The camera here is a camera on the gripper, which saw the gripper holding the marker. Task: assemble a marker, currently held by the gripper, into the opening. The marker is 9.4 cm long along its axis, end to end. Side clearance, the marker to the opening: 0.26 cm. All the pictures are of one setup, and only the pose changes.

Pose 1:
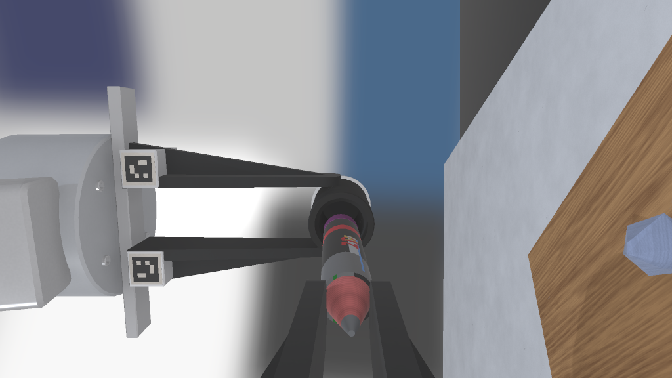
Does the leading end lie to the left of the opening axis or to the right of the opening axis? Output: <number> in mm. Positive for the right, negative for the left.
-0.3
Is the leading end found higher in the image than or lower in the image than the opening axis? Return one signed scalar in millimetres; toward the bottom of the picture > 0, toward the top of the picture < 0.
2.0
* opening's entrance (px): (341, 224)

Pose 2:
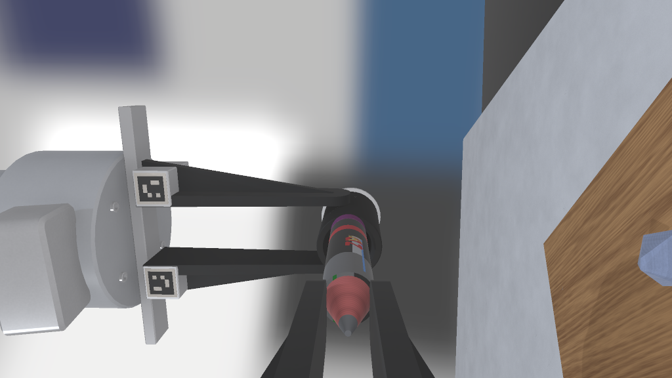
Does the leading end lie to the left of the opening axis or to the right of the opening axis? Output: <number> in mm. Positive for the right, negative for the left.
-0.9
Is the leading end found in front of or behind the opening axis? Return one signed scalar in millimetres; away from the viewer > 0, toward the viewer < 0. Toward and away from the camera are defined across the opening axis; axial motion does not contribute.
-8.4
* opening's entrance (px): (349, 246)
